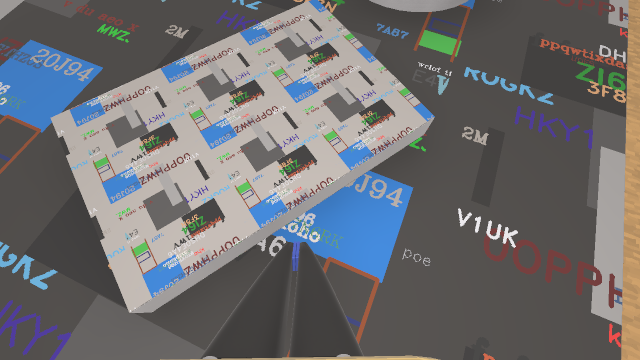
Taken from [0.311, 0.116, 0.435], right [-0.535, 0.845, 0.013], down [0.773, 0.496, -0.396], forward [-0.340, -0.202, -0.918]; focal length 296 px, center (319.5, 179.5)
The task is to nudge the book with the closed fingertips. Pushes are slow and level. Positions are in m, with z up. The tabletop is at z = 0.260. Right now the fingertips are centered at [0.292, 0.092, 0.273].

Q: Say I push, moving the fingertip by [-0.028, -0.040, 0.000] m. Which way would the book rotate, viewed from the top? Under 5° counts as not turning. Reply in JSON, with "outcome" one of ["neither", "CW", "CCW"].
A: {"outcome": "neither"}

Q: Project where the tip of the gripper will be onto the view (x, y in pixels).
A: [268, 172]

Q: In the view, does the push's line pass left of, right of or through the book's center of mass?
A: Through it
